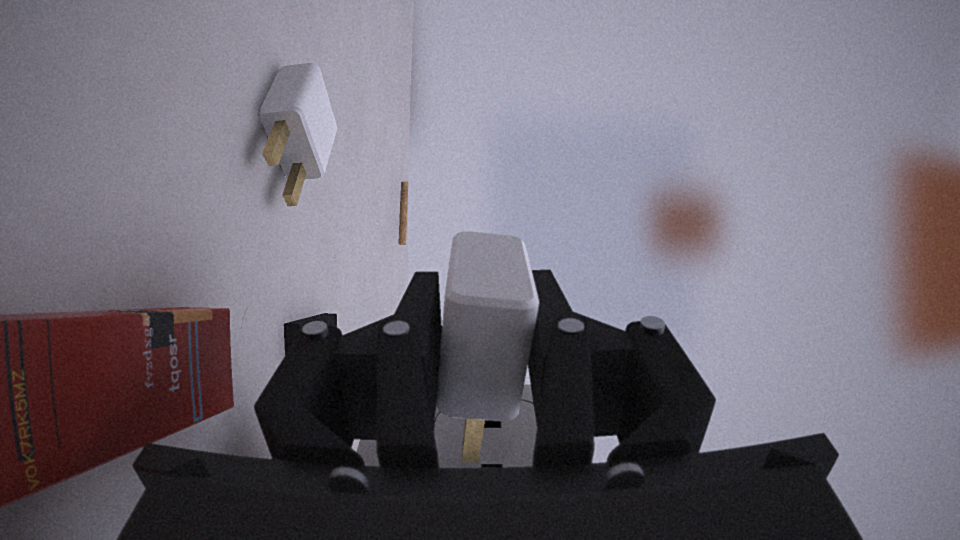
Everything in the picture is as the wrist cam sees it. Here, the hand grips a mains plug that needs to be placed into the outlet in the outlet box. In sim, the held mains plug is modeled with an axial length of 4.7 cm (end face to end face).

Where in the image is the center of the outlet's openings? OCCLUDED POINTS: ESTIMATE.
(491, 445)
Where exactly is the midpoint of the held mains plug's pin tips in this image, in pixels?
(470, 425)
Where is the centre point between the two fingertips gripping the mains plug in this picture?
(483, 310)
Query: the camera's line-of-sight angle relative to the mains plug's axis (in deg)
49 deg
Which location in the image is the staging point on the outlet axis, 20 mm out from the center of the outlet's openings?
(491, 388)
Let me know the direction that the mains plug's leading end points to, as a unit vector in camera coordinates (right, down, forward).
[-0.10, 0.91, 0.40]
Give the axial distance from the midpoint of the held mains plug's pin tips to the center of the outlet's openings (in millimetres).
8 mm
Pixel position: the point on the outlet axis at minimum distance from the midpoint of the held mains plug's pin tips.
(491, 425)
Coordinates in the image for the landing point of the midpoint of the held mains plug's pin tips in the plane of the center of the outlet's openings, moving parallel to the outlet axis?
(471, 445)
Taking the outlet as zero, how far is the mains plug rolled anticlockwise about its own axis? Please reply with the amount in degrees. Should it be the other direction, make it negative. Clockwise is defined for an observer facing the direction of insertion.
+1
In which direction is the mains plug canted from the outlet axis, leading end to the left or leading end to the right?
left
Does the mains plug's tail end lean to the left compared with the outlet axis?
no
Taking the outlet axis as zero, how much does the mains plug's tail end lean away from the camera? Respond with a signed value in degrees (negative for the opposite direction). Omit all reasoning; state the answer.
+1
